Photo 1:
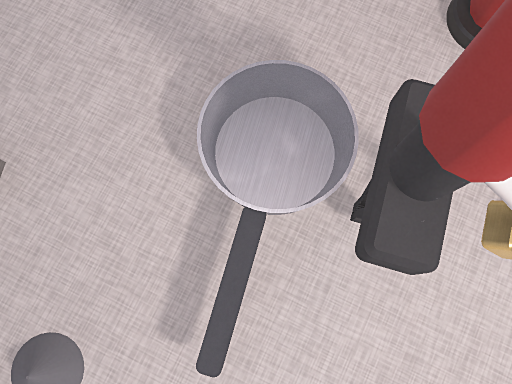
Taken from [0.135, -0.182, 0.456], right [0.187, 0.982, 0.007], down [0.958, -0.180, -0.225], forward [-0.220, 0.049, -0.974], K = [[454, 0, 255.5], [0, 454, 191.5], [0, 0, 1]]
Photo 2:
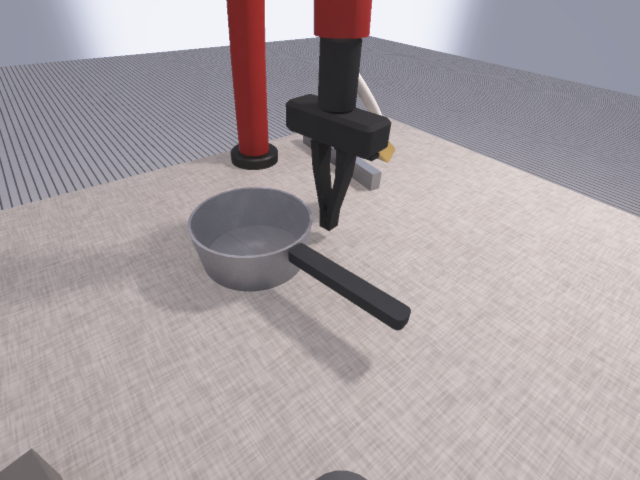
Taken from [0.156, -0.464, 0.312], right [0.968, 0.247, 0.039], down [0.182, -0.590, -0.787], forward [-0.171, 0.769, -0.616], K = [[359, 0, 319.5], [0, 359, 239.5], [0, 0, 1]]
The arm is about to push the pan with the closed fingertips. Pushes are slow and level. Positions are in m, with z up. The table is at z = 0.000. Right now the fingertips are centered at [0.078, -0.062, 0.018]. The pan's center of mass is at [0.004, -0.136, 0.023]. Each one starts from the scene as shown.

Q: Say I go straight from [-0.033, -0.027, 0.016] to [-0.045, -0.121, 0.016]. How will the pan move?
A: It slides, and turns counterclockwise by about 30° (seen from above).

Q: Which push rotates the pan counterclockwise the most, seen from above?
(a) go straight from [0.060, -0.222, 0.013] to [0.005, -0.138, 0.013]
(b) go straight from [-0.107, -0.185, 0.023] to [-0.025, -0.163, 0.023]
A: (b)

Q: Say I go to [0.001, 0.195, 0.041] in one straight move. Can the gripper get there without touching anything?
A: Yes.

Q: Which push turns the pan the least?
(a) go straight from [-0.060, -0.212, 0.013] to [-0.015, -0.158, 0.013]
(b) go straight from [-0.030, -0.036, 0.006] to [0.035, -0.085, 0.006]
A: (a)

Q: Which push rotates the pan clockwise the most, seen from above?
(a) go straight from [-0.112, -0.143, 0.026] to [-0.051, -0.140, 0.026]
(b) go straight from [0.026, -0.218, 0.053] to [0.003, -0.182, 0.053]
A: (b)

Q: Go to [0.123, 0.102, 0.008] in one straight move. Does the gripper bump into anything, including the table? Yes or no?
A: Yes

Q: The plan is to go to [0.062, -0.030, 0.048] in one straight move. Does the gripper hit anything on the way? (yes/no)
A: no

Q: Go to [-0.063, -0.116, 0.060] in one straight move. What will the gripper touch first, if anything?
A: The pan

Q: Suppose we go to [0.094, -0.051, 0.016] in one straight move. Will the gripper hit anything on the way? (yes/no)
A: no
